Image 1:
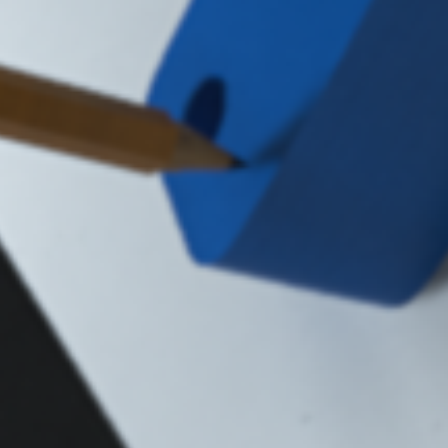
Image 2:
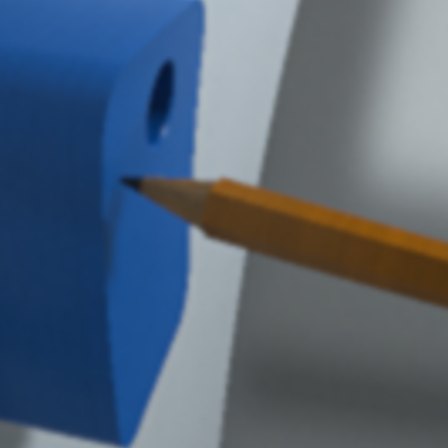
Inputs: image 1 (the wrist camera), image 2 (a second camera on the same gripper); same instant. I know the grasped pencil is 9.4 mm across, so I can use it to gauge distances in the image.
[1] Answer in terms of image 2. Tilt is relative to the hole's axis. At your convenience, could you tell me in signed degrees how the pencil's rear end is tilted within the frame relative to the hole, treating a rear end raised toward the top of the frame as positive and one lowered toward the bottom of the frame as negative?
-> -6°
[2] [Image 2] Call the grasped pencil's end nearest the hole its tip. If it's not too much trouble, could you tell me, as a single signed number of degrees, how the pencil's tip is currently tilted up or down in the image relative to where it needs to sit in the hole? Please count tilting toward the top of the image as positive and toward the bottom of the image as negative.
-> +6°
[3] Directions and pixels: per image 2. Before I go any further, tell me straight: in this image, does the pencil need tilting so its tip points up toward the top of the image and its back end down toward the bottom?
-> No
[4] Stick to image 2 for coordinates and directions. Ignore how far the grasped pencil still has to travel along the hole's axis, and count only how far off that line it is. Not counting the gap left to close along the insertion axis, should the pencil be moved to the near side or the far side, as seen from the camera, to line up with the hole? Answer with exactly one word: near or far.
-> far
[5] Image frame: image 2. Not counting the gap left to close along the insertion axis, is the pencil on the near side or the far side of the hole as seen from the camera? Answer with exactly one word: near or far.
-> near
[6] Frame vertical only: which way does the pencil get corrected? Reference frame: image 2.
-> Toward the top
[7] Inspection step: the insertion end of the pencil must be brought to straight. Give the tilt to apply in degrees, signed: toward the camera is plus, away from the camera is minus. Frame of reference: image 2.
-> 5°
